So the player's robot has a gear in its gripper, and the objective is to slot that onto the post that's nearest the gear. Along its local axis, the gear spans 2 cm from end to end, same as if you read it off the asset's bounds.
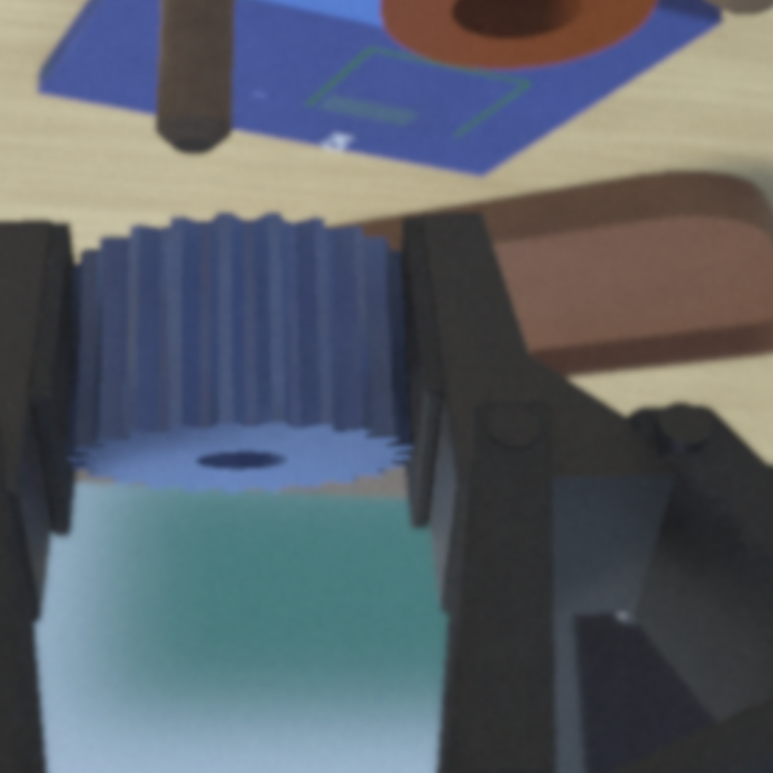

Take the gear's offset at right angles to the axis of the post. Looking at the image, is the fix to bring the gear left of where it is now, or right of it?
The fix is to bring it left.
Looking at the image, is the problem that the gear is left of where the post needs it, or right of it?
It's right of it.
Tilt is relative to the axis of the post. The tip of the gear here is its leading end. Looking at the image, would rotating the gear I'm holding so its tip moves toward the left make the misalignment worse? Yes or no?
Yes
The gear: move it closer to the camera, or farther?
Closer
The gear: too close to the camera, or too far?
Too far
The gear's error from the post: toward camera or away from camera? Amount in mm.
Away from camera, 8 mm.
